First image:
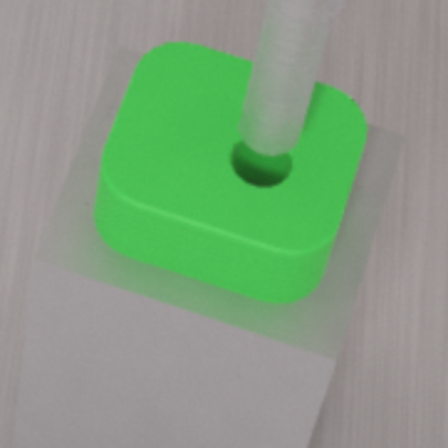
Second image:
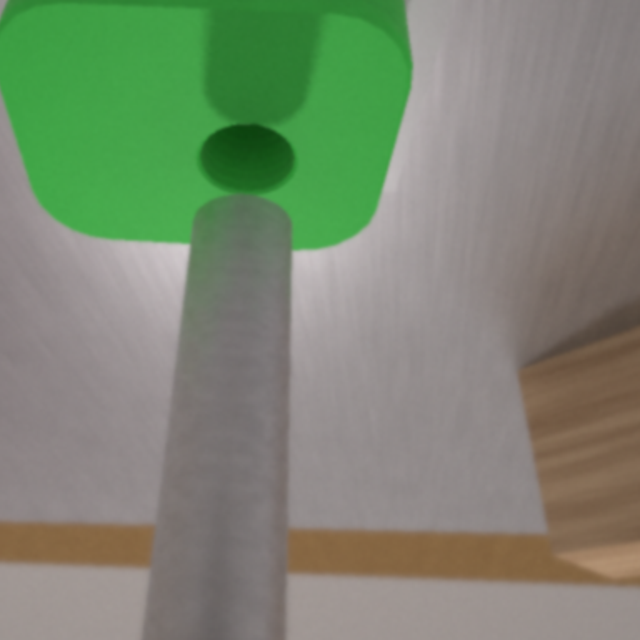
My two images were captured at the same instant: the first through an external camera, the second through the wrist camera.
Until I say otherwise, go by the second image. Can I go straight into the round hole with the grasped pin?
Yes. It's lined up and straight, so guide it straight in.
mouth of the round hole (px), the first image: [261, 159]
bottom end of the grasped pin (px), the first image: [269, 129]
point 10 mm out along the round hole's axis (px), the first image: [268, 132]
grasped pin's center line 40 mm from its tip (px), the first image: [300, 8]
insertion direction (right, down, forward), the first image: [-0.02, 0.59, 0.81]
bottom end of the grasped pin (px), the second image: [242, 227]
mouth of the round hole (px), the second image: [246, 161]
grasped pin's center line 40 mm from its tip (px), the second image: [217, 591]
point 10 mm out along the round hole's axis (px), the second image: [242, 222]
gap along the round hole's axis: 10.9 mm
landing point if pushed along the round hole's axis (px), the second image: [247, 161]
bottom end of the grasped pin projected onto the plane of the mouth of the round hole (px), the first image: [262, 159]
